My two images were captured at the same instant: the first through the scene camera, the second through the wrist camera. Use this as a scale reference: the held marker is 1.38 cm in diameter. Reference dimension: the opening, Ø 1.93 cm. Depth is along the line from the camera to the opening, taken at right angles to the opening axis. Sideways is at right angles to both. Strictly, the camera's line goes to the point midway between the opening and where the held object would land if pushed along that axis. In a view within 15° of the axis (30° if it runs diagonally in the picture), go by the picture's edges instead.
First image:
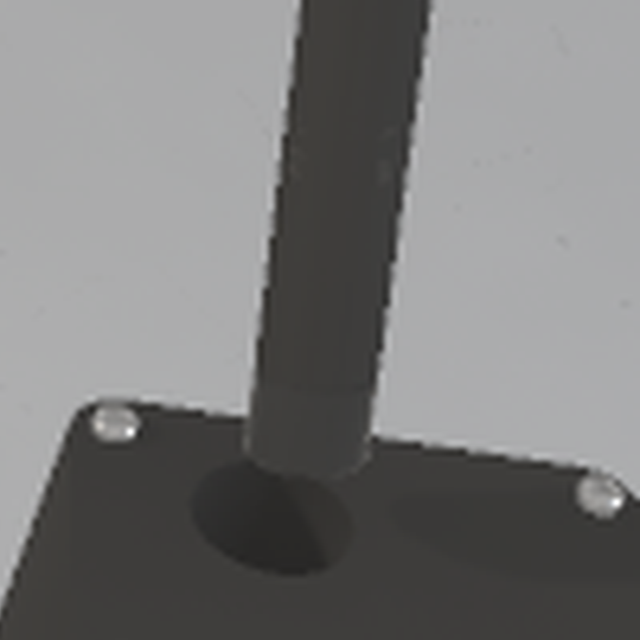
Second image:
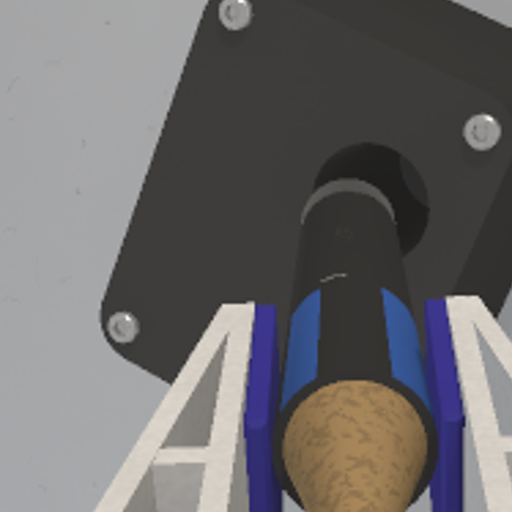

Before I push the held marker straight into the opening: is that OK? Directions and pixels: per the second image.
Not yet. Swing the held marker's back end 10.3° toward the top of the picture and 19.0° away from the viewer, pivoting on its leading end. Then push it straight in.

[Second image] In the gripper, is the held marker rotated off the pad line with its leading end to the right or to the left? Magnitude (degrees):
0.0°
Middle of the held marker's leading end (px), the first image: (304, 458)
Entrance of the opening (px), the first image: (271, 517)
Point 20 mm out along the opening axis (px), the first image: (324, 394)
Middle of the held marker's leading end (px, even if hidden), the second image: (348, 223)
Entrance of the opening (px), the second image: (369, 204)
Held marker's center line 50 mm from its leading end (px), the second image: (350, 313)
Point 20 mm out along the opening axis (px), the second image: (320, 230)
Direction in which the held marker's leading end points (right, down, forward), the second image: [-0.03, -0.20, 0.98]
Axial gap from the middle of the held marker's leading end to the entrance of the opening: 9 mm
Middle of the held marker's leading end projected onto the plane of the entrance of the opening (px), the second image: (370, 211)
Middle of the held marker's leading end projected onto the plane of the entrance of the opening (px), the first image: (279, 516)

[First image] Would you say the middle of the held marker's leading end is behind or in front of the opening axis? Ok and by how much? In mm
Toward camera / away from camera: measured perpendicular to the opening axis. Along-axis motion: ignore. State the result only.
Behind, 1 mm

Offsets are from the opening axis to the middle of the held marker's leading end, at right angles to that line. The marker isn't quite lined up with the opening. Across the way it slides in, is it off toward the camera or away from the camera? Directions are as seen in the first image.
away
